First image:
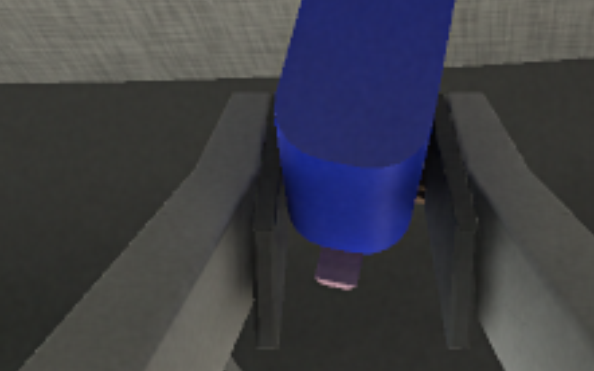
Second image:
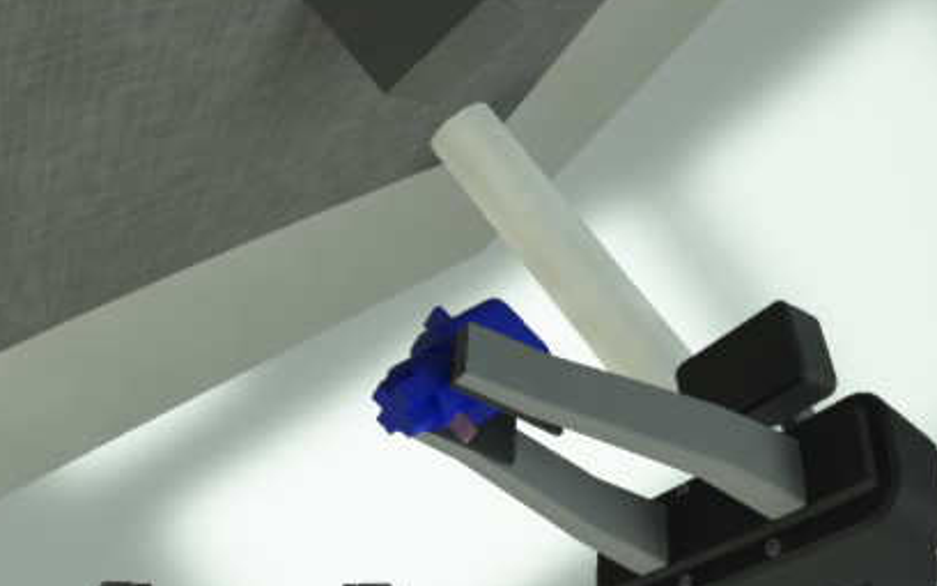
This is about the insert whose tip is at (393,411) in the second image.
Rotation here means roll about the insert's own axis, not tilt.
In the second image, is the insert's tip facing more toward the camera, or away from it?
Toward
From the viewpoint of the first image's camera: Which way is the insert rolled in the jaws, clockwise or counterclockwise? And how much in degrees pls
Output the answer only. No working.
12° clockwise
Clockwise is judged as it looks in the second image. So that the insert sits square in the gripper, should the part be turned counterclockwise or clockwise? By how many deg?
12° clockwise
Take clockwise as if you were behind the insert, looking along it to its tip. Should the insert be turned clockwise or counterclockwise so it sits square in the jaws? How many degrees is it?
12° counterclockwise
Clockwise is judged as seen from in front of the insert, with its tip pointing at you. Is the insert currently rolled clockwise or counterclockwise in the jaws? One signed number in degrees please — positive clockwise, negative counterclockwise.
-12
